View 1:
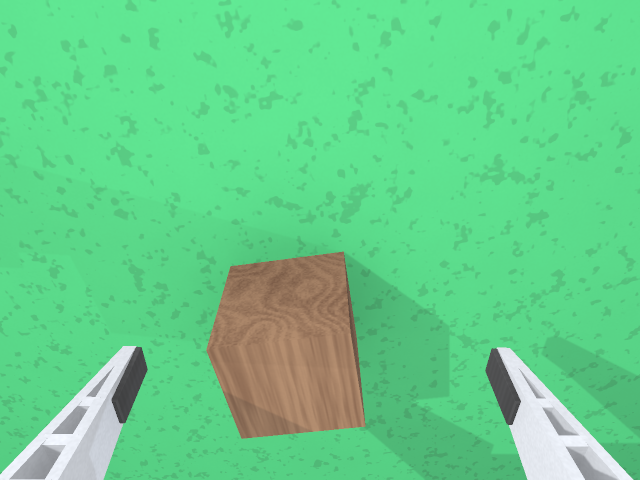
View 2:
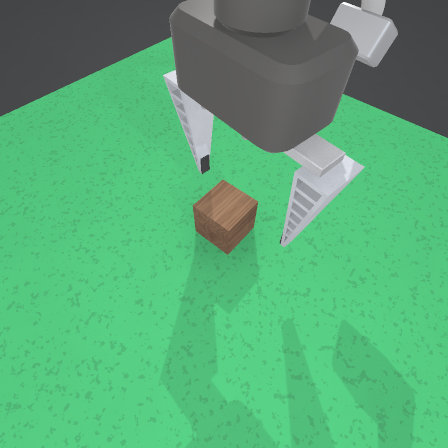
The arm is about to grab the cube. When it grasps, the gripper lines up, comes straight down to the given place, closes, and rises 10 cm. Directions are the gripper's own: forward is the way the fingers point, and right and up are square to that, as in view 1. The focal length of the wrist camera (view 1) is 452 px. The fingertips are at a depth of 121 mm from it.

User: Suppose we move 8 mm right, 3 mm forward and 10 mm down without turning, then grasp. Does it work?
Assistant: Yes
